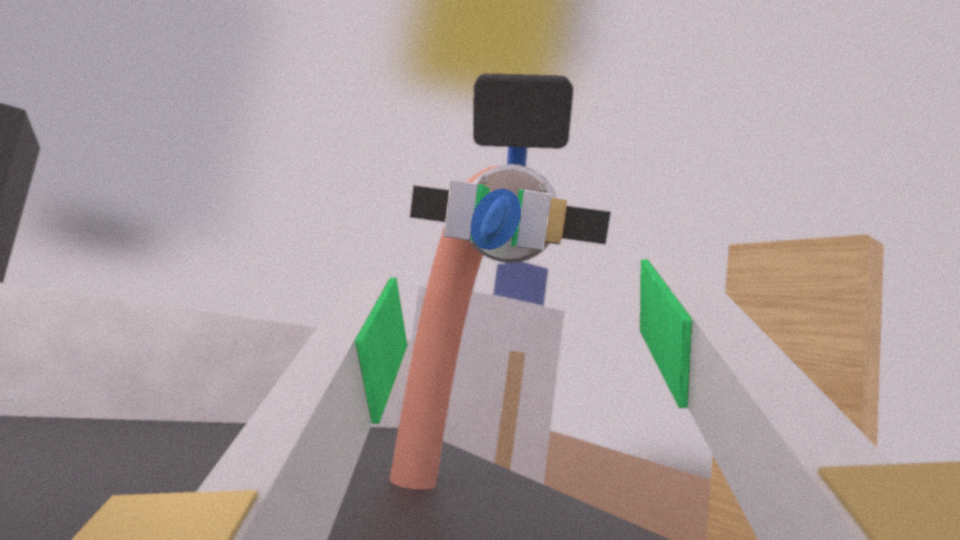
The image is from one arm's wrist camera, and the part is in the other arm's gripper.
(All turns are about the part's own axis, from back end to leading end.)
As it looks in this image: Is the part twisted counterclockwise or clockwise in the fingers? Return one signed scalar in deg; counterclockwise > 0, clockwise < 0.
-19.0
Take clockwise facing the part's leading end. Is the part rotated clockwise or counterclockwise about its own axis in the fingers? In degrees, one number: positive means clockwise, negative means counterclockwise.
19.0
